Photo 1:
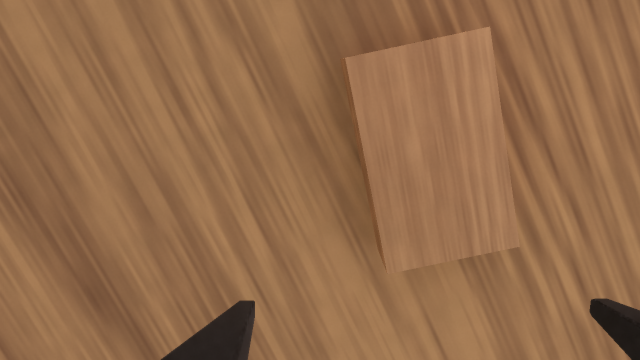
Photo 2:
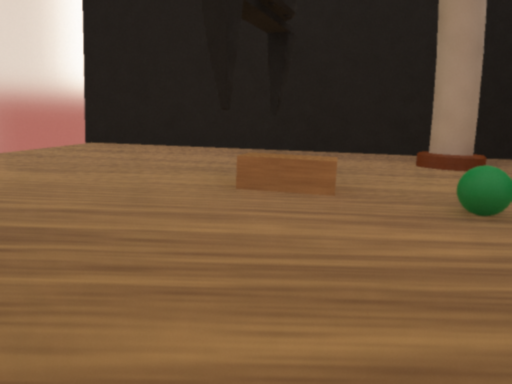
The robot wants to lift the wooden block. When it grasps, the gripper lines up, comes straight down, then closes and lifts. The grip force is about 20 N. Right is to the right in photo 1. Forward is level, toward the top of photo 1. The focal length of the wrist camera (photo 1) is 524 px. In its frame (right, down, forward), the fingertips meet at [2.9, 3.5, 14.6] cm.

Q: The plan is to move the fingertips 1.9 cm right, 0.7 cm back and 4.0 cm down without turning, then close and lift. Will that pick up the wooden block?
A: No.
